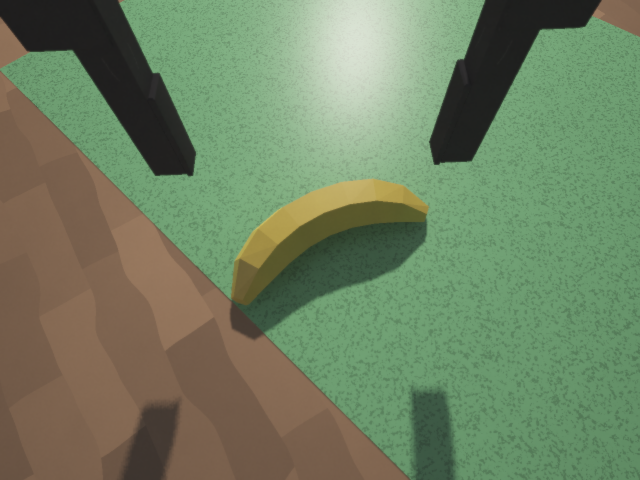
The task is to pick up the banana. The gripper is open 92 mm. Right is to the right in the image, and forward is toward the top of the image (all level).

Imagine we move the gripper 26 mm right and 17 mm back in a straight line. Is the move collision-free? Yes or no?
Yes
